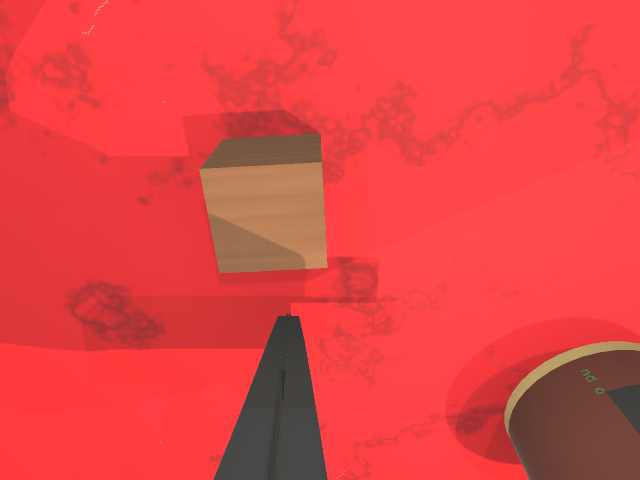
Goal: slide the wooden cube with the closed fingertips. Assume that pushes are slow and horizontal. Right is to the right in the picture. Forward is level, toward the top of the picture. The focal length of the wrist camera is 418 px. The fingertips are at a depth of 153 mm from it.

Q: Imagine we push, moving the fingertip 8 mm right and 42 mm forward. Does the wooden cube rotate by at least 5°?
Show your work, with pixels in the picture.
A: The push goes from (289, 329) to (308, 224).
In the picture, it goes mostly up.
The center of mass is at (272, 199). Projected to the push's height, it's at (274, 192).
The push's line passes right of the center of mass.
Pushing up, right of the center of mass, turns it counterclockwise.
Answer: Yes.

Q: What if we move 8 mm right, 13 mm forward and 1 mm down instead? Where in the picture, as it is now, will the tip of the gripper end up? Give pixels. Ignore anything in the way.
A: (311, 299)

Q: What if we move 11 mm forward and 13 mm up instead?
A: (286, 328)

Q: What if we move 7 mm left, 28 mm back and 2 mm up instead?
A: (274, 389)
